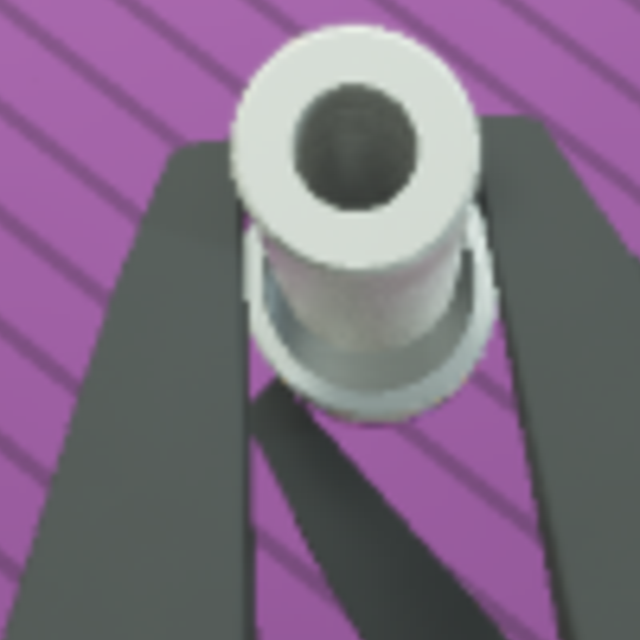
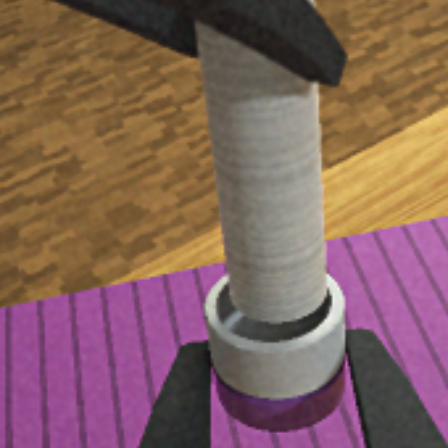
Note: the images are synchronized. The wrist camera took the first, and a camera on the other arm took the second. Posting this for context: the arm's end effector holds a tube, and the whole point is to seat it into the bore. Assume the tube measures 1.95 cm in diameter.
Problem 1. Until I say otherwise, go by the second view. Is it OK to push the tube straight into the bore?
No. Shift the tube 1 mm closer to the camera. Then push it straight in.
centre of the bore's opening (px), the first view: (368, 278)
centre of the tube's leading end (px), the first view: (366, 258)
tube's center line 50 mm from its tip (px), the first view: (357, 173)
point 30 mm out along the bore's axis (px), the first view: (364, 236)
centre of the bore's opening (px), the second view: (273, 301)
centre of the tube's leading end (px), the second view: (277, 289)
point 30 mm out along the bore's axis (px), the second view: (261, 173)
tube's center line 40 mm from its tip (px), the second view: (262, 111)
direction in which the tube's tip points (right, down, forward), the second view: [0.11, 0.85, 0.52]
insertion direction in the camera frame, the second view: [0.11, 0.85, 0.52]
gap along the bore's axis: 2 mm
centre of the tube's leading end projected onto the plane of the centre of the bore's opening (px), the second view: (278, 296)
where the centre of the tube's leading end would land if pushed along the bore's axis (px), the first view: (366, 260)
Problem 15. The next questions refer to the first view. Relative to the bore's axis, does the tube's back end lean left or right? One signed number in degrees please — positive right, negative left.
0
